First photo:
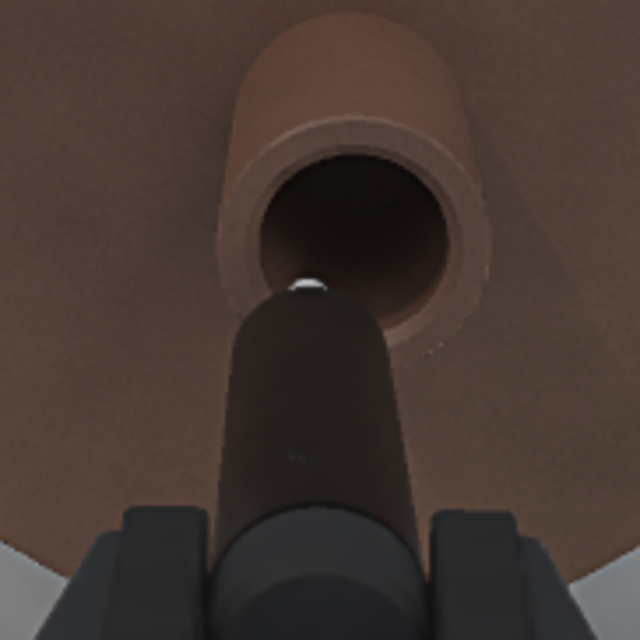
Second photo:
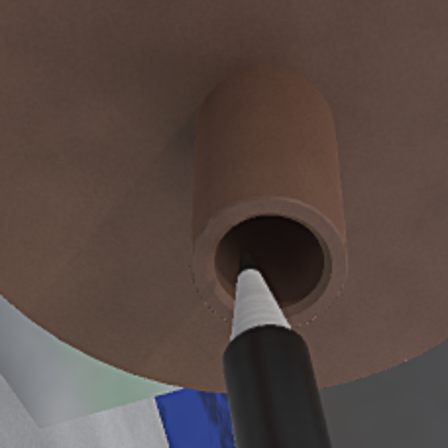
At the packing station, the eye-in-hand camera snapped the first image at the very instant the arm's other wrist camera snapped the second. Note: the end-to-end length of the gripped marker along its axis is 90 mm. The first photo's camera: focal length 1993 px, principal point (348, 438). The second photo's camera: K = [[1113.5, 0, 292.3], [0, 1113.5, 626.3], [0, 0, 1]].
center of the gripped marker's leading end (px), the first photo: (307, 281)
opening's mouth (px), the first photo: (353, 251)
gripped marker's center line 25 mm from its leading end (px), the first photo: (309, 351)
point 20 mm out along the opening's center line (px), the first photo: (356, 326)
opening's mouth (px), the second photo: (269, 268)
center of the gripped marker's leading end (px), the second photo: (244, 255)
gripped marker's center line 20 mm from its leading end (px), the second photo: (259, 326)
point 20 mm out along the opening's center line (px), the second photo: (271, 342)
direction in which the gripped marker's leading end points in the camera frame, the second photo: [-0.14, -0.78, 0.61]
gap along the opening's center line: 1.1 mm
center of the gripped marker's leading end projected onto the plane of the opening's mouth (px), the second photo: (244, 251)
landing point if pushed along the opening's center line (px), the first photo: (307, 277)
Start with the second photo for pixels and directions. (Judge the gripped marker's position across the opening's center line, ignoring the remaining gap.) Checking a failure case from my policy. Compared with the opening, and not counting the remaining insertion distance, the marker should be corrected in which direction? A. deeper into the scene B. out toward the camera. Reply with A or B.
A
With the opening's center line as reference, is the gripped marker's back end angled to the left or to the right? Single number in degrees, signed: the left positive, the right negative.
-6
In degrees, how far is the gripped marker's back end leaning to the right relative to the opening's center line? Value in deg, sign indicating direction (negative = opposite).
+6
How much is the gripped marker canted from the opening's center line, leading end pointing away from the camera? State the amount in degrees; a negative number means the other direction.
+1
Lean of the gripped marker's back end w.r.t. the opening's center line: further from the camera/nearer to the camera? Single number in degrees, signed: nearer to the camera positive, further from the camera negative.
+1
